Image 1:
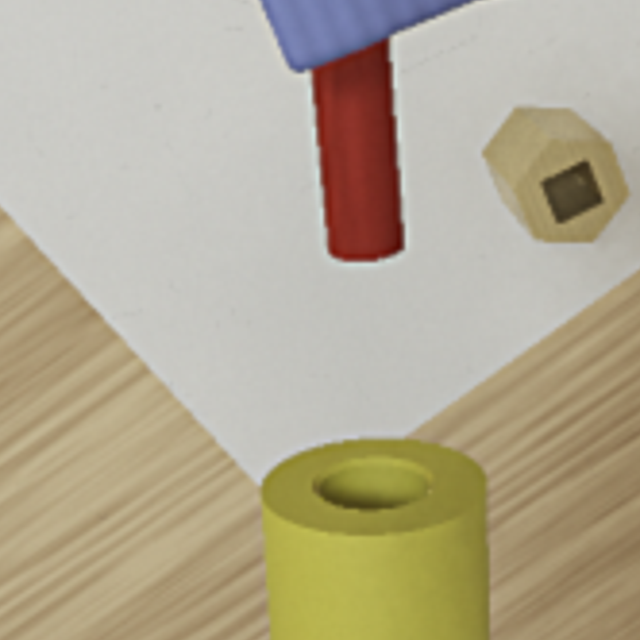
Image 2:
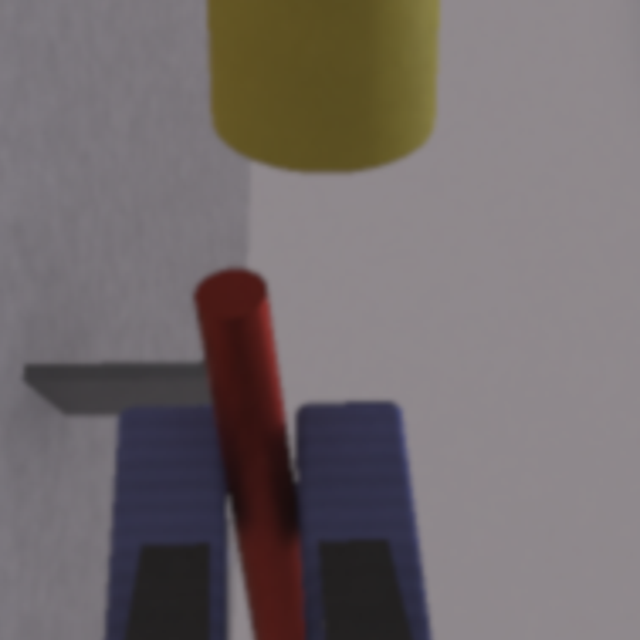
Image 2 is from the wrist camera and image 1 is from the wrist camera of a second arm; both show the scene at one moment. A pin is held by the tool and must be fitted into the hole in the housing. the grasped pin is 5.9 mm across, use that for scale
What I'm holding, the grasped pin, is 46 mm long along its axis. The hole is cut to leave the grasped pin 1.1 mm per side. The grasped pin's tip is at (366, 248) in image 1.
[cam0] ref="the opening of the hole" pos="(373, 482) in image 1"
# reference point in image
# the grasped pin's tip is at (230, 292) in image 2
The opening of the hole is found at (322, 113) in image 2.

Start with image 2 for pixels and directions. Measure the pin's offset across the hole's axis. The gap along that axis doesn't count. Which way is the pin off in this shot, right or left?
It's off to the left.

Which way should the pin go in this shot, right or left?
It should go right.

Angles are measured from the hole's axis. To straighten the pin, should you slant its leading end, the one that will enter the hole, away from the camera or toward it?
away

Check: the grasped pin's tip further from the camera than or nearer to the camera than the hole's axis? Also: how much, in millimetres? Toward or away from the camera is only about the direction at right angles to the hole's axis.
nearer, 0.5 mm

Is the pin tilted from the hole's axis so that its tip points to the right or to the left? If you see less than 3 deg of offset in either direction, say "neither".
left

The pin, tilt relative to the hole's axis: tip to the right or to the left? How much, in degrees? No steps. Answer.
left, 5 deg
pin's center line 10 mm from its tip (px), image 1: (355, 119)
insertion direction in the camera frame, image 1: [0.05, 0.97, 0.25]
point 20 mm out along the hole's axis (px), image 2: (322, 332)
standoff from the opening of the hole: 15.7 mm
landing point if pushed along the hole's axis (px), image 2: (224, 117)
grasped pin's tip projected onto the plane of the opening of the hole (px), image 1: (374, 442)

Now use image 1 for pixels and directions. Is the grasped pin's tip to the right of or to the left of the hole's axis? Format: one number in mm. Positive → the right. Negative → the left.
0.2
